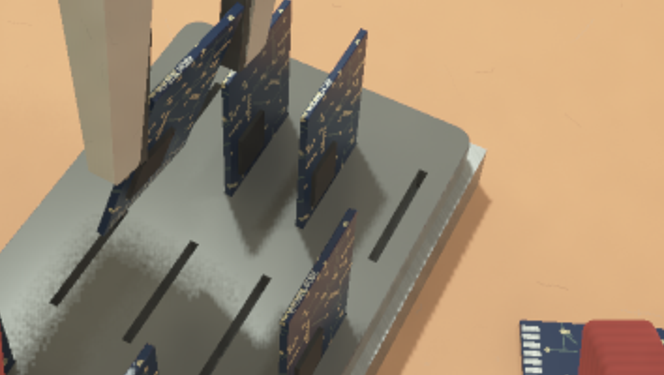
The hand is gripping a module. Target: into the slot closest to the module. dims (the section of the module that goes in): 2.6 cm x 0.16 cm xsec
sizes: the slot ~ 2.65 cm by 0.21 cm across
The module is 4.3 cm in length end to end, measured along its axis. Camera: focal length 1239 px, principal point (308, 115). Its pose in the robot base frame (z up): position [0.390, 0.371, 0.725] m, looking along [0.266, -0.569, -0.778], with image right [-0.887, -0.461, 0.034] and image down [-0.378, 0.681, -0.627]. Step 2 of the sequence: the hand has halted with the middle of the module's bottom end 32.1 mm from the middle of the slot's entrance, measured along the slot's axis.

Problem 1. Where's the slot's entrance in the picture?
(161, 290)

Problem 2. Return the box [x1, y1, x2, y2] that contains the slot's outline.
[121, 240, 199, 343]

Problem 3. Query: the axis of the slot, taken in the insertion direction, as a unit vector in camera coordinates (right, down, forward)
[-0.03, 0.63, 0.78]

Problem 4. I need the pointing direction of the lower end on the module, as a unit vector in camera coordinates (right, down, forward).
[-0.31, 0.55, 0.77]

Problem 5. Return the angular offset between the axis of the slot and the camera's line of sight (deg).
31

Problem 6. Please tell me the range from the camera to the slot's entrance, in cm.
25.6 cm

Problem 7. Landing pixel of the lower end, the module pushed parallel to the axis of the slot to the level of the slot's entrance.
(152, 279)

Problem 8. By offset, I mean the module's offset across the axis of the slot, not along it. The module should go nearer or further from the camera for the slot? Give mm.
Nearer, 2.9 mm.

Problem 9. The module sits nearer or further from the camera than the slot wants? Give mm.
Further, 2.9 mm.

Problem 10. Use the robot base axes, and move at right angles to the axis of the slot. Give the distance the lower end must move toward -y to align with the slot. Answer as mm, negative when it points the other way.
-1.4

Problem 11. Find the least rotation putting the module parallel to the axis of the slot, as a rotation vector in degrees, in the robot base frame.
[-5, 16, 0]

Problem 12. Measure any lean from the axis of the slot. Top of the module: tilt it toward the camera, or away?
Away

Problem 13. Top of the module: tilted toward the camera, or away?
Toward

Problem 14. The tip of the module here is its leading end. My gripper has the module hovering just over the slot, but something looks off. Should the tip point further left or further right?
Further right.

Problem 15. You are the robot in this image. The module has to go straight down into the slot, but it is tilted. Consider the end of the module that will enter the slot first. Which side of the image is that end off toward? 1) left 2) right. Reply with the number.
1

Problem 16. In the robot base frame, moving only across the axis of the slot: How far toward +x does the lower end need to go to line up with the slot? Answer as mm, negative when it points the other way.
-2.9

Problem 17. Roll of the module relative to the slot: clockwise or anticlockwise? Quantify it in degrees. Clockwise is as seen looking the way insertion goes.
3° clockwise

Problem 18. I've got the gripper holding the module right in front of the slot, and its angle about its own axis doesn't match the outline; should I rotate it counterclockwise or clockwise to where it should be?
Rotate it 3° counterclockwise.

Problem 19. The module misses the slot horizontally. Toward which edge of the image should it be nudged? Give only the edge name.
right

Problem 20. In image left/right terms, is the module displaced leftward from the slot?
Yes

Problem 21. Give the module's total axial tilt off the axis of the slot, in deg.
17
